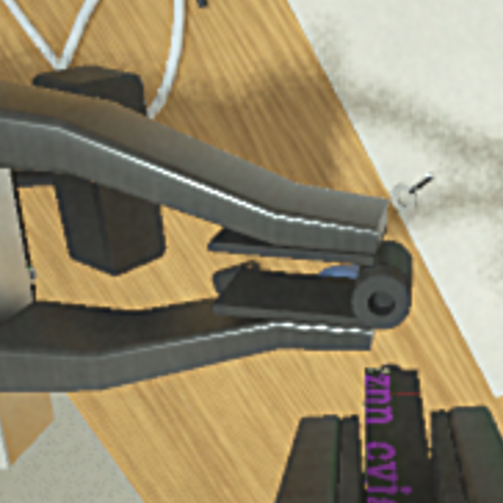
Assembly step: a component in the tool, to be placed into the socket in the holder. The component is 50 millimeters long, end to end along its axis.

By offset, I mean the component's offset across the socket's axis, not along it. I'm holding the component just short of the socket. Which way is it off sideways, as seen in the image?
Right.
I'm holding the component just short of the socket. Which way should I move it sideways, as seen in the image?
Left.
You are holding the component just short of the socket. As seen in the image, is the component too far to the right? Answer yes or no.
Yes
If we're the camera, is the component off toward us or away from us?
away from us
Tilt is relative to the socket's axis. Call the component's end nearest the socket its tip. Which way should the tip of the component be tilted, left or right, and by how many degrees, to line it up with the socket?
Right, 5 degrees
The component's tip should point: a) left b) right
b
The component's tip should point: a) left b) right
b
